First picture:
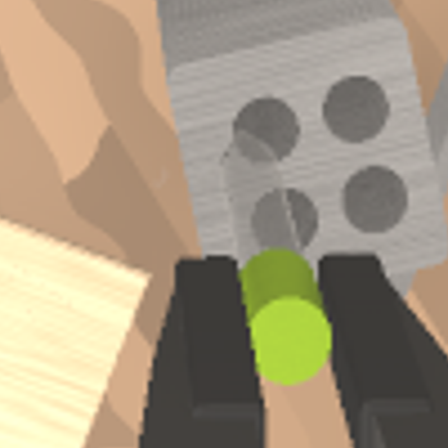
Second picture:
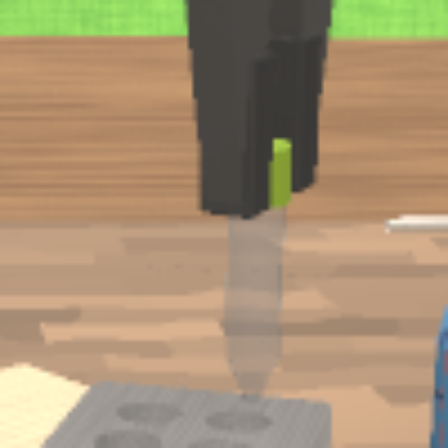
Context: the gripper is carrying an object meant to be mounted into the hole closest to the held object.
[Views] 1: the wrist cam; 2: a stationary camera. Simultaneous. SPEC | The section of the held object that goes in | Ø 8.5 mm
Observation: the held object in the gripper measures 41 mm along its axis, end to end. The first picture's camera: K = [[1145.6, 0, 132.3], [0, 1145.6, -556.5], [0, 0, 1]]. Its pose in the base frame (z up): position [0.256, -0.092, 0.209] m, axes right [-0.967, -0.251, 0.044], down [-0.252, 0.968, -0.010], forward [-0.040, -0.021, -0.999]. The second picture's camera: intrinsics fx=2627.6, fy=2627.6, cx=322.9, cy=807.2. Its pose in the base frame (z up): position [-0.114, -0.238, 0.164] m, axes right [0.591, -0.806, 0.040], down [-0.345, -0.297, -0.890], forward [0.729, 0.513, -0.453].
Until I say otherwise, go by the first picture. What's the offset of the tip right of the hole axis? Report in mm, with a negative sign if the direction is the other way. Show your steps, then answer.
Tip at (241, 137), hole at (266, 130)
Gap along the axis ≈ 2.0 mm
Pushed straight in, it lands at (239, 129)
Its miss has a component of 25.4 px left
Scale that way ≈ 6.41 px/mm
Offset = 25.4 / 6.41 = 4.0 mm
Answer: -4.0

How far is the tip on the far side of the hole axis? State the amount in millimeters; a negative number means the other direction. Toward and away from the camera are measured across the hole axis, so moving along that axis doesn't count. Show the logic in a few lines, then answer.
The first picture: tip at (241, 137), hole at (266, 130)
The second picture: tip at (251, 402), hole at (239, 421)
Let g be the gap along the axis, d the offset away from the first picture's camera, and s the offset to the right in the first picture
s ≈ -4.0 mm
In the first picture it looks -0.1 mm out along the axis: 0.52 g + 0.85 d + 0.02 s = -0.1
In the second picture it looks 3.1 mm out along the axis: 0.95 g + 0.05 d - 0.32 s = 3.1
Solving: g = 2.0 mm, d = -1.2 mm
Answer: -1.2
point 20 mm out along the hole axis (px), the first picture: (289, 215)
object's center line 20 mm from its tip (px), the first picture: (261, 224)
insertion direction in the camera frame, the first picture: [-0.04, 0.01, 1.00]
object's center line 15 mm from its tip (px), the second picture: (253, 309)
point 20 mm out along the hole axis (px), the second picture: (242, 297)
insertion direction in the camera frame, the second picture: [-0.04, 0.89, 0.45]
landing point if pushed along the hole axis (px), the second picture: (250, 414)

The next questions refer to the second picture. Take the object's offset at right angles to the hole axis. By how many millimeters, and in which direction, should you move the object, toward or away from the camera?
3.7 mm toward the camera

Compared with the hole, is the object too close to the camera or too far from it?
Too far
